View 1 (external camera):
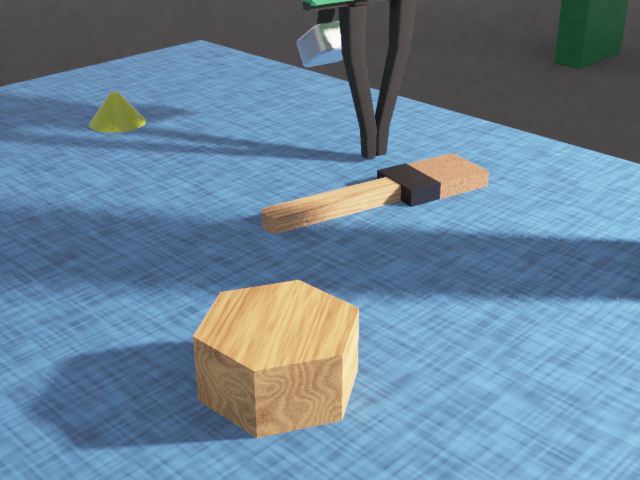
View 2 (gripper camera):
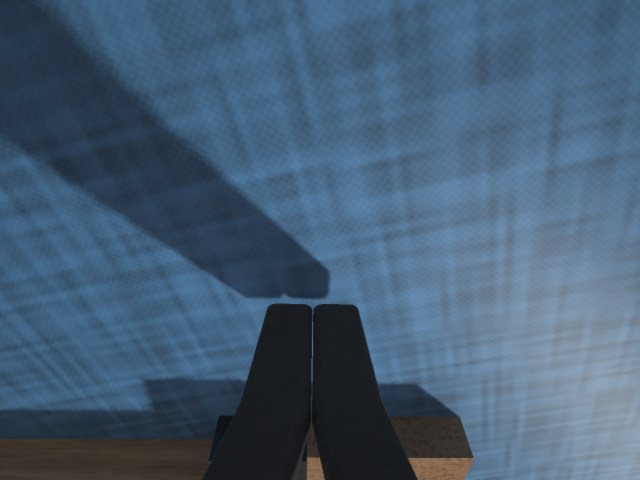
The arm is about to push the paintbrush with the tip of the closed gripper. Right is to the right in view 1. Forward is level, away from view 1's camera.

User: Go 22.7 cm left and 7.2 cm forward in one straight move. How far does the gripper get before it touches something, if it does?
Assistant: About 22.2 cm
